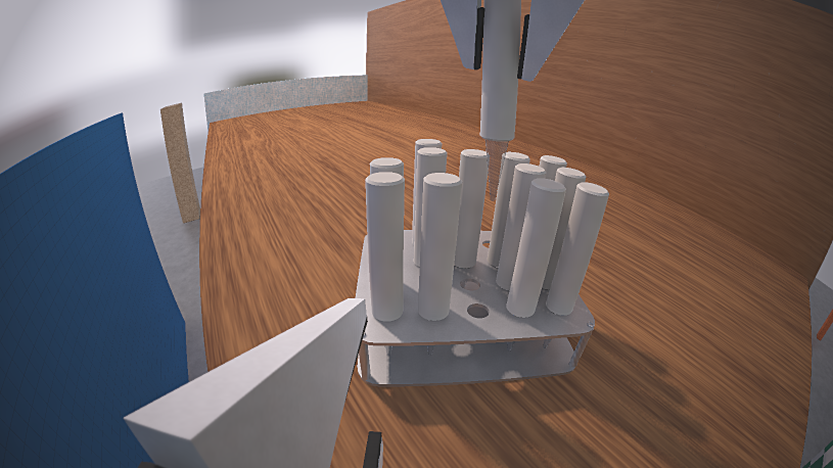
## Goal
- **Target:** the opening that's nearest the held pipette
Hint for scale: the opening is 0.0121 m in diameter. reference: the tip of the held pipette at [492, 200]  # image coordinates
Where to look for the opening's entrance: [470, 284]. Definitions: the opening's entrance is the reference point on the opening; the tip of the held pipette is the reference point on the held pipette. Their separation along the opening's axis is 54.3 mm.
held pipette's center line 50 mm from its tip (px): [499, 101]
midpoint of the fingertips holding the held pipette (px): [498, 73]
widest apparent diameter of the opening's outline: 20 px
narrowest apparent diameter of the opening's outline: 12 px
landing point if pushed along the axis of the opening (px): [479, 287]
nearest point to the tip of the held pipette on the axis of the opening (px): [481, 197]
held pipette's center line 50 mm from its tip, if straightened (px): [504, 101]
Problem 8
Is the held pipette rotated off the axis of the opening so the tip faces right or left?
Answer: right
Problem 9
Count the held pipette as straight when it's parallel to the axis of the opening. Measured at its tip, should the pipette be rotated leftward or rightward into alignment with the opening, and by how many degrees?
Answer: Leftward, 3°
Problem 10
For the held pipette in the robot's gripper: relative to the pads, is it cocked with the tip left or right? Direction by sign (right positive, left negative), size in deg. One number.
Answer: 7
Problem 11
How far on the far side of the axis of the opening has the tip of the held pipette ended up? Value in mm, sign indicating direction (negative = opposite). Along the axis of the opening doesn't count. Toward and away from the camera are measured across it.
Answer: -1
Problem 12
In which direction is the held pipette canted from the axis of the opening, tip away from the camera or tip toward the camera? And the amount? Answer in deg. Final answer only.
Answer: away, 2°
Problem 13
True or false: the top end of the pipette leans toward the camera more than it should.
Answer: True
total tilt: 3°
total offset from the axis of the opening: 6 mm
